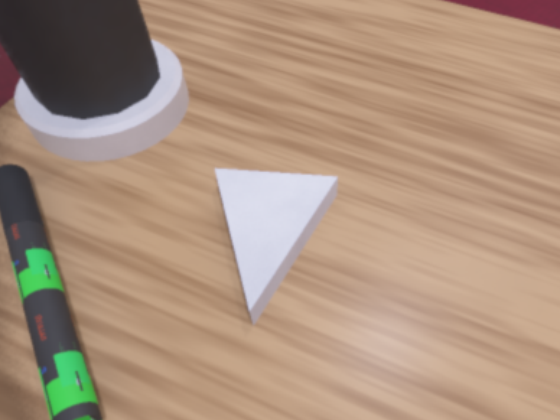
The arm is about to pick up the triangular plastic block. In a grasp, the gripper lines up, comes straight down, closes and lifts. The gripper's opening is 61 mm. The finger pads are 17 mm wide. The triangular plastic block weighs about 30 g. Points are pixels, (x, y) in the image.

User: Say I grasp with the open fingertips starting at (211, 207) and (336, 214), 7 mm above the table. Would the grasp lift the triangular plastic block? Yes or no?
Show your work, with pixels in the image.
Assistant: Way in: clear.
The fingers overlap it by 7 mm from their tips.
Width at the pads: 53 mm
Once gripped, the pads press on it about 20° from head-on.
Weight: about 30 g
Center of mass: (269, 222), 7 mm horizontally from the middle of where it's gripped
The pads can hold that.
Answer: Yes
